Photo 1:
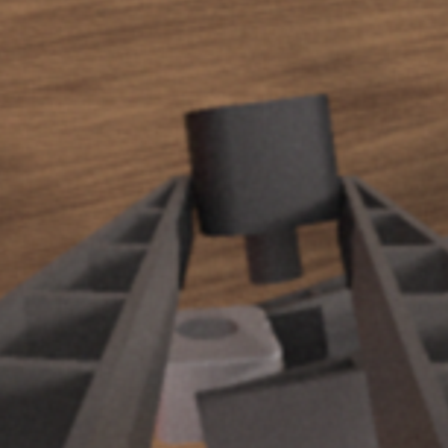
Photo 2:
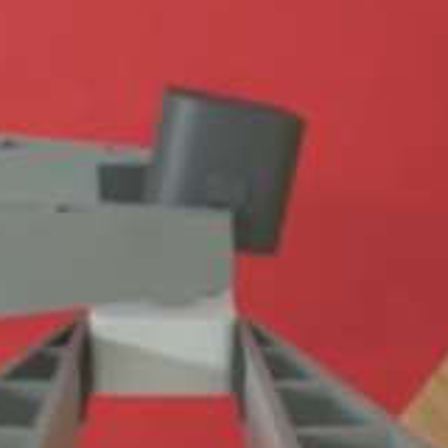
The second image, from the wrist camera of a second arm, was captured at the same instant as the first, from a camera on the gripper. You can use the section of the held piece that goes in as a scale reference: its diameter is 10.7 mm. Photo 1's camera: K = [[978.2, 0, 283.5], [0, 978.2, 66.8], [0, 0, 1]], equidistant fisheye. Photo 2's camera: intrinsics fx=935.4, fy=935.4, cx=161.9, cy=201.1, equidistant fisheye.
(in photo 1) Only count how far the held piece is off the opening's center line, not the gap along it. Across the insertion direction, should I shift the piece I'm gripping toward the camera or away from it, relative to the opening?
I should shift it toward the camera.
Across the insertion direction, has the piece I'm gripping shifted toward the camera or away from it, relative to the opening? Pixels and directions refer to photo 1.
It has shifted away from the camera.
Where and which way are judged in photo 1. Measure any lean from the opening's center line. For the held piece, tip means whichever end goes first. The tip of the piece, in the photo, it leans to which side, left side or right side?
right
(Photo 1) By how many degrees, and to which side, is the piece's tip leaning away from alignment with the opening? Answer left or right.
6 degrees, right
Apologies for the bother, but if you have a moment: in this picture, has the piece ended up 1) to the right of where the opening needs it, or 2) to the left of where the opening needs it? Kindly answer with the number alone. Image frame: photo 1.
1
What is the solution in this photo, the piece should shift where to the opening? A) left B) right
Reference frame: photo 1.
A
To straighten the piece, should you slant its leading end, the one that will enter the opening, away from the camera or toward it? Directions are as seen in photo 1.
away
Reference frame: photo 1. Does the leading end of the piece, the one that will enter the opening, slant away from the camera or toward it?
toward
